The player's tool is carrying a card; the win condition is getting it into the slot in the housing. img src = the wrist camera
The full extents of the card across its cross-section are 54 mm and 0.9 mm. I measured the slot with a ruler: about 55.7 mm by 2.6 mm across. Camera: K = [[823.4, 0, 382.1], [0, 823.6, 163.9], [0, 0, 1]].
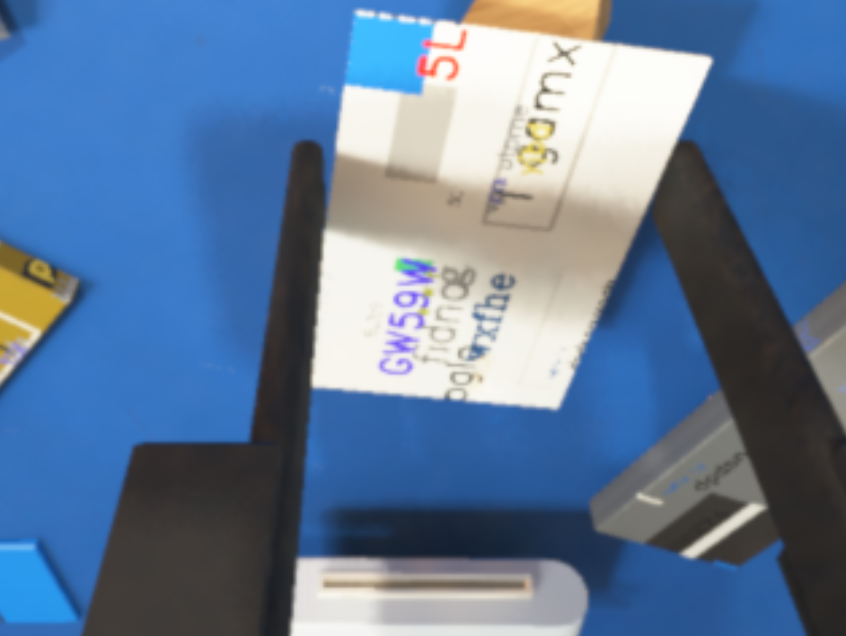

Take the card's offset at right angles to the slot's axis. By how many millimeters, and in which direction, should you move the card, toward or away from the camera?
1.4 mm away from the camera
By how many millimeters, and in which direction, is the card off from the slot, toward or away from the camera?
1.4 mm toward the camera
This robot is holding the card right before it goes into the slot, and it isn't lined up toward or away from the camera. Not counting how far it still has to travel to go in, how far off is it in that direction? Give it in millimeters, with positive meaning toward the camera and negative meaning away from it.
+1.4 mm
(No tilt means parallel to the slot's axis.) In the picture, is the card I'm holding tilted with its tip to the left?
Yes
